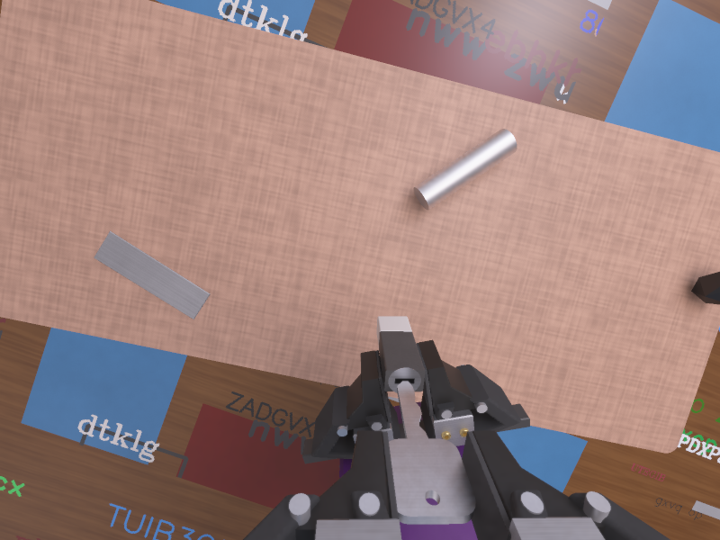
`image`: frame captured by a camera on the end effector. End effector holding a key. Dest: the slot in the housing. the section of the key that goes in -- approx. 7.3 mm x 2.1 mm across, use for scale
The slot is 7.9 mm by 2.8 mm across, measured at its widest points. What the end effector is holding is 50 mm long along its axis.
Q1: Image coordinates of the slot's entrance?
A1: [404, 381]

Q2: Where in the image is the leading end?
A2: [405, 383]

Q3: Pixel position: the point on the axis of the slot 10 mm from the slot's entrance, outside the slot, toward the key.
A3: [408, 399]

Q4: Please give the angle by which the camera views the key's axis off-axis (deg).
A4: 42

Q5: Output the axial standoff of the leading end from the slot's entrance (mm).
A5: 1.1

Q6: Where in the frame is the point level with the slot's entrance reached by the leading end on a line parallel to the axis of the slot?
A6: [404, 381]

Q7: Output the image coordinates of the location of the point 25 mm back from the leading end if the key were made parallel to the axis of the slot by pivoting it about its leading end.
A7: [416, 435]

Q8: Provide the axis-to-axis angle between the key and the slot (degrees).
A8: 0
